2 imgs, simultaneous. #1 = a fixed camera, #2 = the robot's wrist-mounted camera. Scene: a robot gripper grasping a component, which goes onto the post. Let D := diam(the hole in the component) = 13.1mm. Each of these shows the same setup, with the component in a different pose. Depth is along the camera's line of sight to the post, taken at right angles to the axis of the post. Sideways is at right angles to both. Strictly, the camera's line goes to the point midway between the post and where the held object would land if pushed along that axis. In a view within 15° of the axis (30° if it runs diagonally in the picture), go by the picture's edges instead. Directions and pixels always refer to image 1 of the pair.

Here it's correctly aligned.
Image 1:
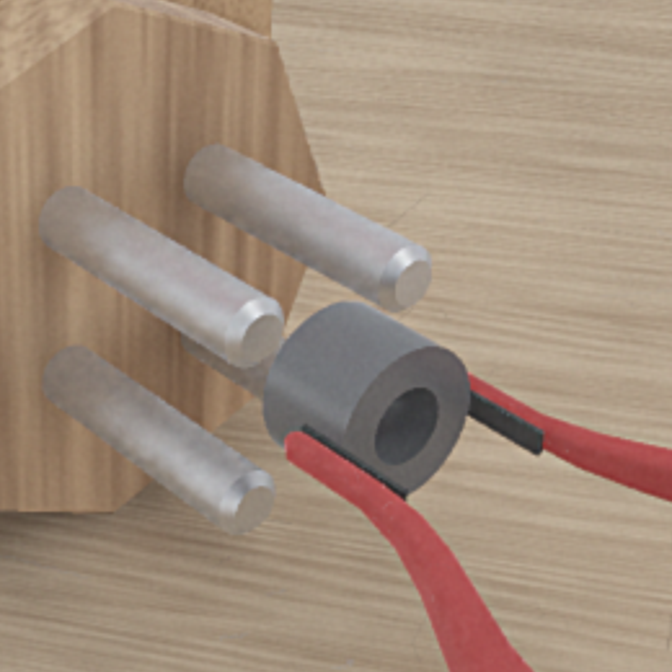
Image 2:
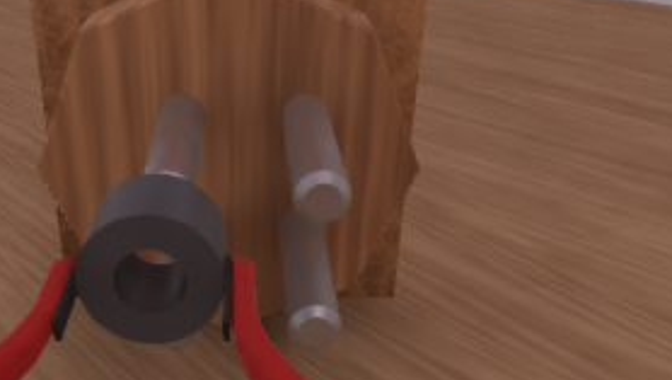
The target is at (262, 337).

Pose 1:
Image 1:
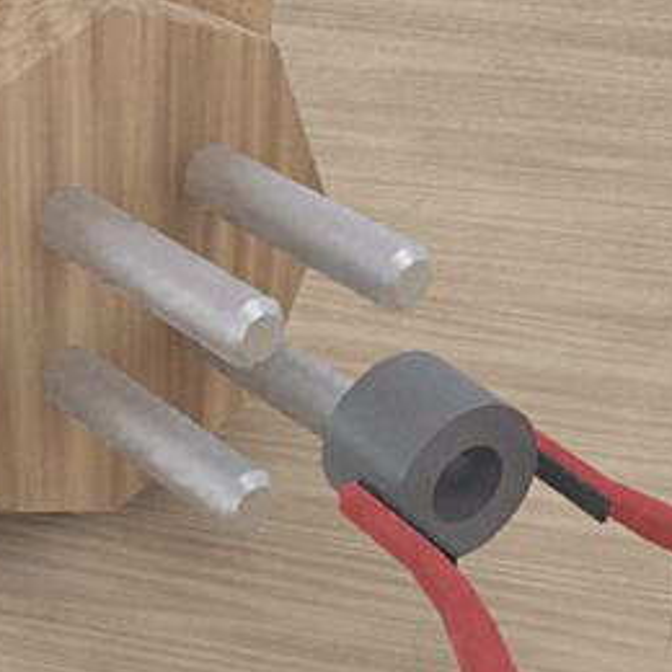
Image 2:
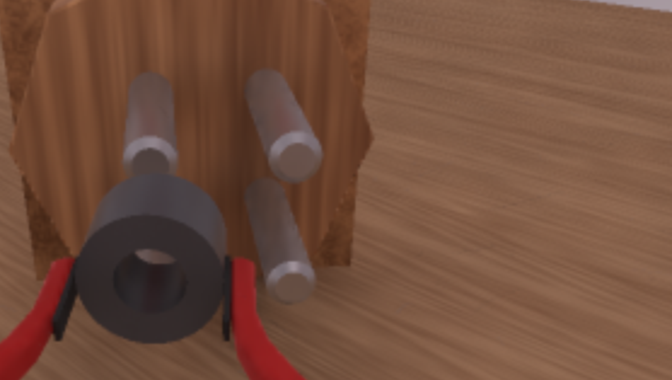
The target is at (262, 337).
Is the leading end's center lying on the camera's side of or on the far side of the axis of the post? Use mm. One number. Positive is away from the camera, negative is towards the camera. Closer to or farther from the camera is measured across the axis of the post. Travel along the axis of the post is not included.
+3

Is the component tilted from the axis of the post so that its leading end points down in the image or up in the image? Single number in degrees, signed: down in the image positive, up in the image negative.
-4

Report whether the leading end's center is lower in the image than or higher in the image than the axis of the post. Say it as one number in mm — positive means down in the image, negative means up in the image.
+1

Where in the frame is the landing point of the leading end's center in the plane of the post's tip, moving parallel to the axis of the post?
(268, 351)

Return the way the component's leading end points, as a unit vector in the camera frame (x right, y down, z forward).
[-0.48, -0.44, 0.76]

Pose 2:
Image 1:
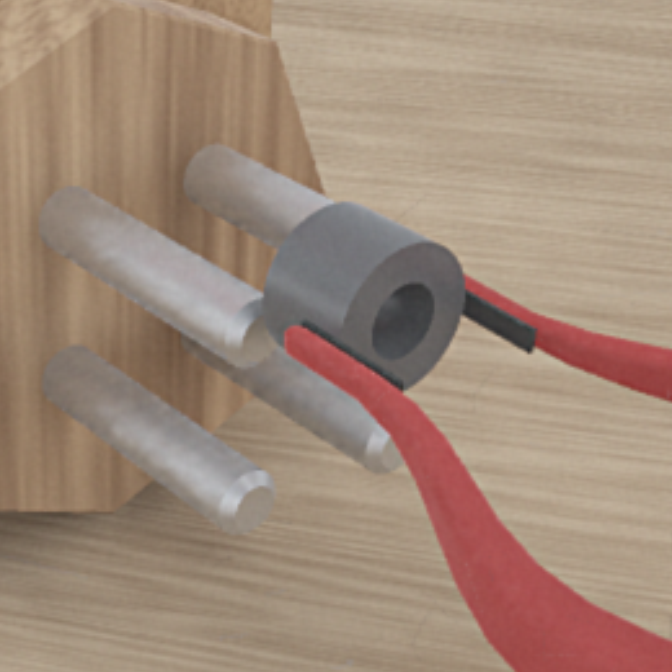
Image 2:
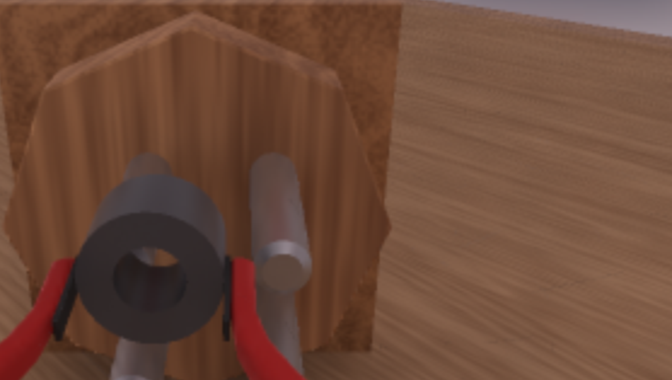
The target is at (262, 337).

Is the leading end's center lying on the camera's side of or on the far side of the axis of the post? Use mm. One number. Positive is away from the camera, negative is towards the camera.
+1

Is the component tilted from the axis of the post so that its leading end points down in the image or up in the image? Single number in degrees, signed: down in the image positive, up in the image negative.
0

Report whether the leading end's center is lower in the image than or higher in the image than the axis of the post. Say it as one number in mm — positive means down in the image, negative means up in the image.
-14

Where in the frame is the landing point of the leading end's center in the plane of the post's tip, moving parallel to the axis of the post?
(306, 267)

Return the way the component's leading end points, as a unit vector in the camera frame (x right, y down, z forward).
[-0.56, -0.40, 0.72]

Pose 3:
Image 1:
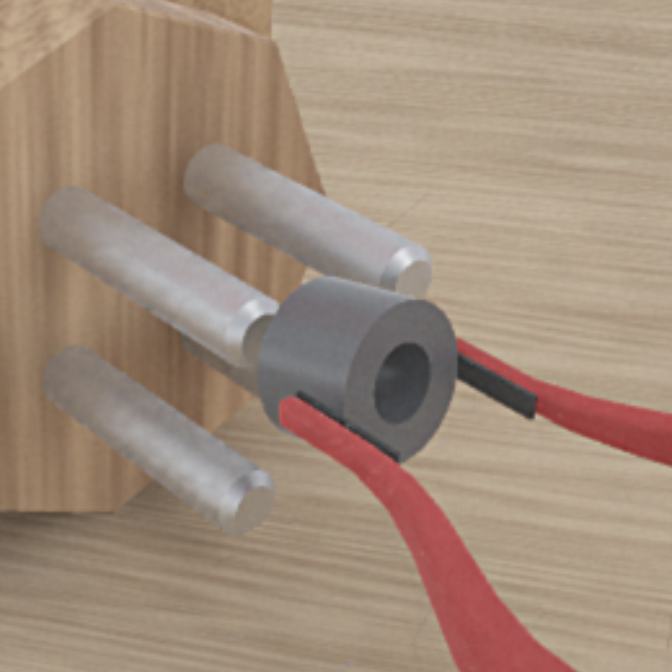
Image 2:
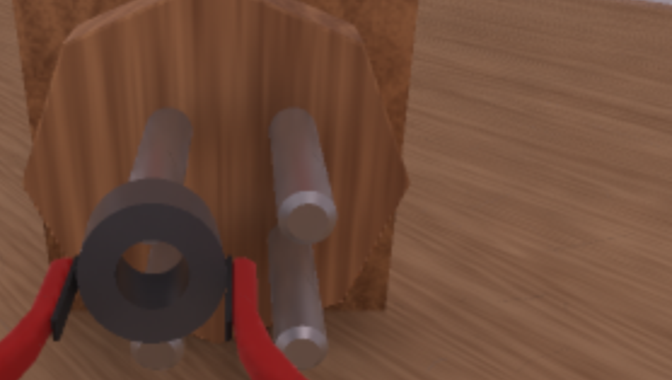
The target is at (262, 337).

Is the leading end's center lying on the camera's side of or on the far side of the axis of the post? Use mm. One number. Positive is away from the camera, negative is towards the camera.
+1

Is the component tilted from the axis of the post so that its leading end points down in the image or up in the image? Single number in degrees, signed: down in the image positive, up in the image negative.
+11

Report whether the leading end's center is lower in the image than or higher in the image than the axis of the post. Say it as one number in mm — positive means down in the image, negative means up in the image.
-2

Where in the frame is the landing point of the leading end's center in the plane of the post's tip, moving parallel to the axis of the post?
(272, 331)

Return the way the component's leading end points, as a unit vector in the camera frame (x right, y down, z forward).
[-0.63, -0.23, 0.74]

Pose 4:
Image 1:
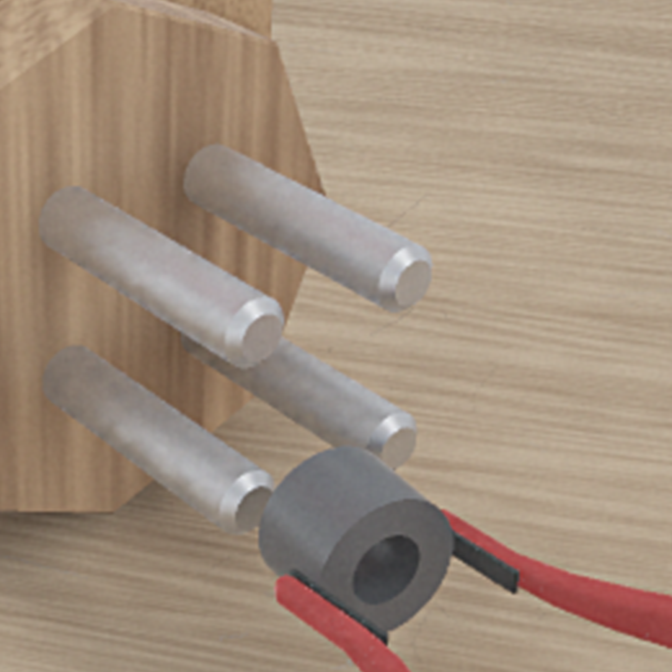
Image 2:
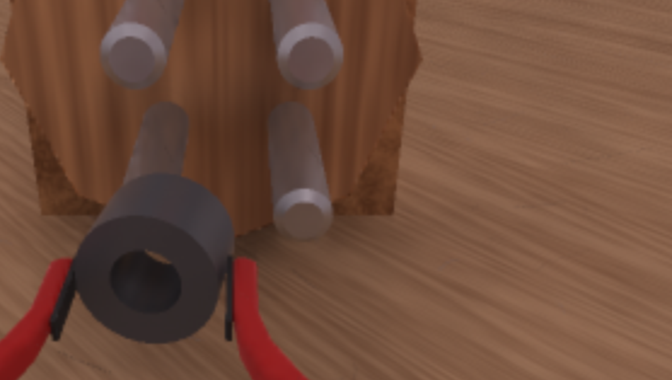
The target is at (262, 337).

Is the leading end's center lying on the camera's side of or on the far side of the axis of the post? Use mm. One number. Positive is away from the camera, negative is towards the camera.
+26

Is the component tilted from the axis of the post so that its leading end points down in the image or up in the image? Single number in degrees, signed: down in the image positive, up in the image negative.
-5

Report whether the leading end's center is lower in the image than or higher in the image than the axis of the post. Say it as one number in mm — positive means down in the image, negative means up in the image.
+19

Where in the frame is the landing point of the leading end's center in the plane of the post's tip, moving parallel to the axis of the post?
(283, 485)

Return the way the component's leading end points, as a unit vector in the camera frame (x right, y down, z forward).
[-0.44, -0.43, 0.79]

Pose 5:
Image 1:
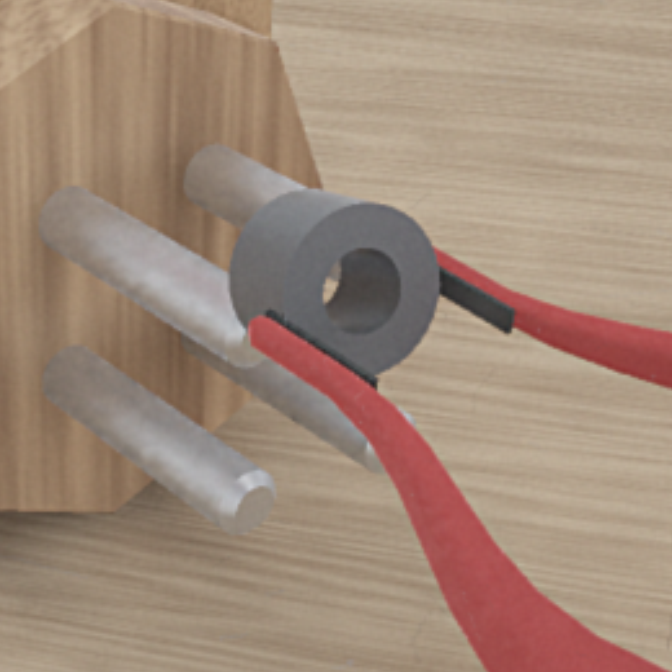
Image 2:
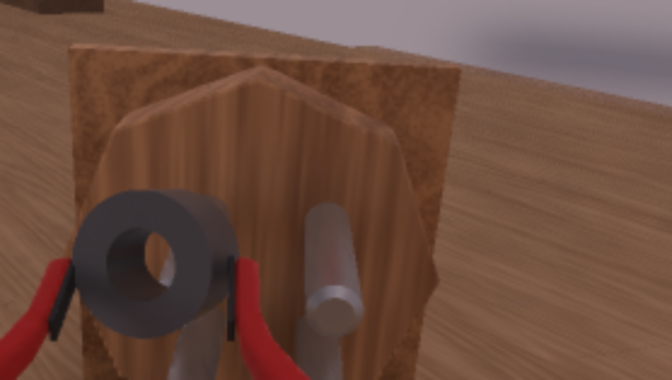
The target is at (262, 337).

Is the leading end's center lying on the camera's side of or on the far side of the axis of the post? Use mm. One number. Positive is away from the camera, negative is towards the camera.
-9

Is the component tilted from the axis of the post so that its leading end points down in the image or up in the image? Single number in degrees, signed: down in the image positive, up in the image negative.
+5

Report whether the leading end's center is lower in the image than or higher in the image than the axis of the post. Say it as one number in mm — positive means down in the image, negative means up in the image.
-12

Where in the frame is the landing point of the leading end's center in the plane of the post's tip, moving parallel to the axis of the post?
(267, 252)

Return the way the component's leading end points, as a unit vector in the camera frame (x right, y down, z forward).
[-0.36, -0.20, 0.91]
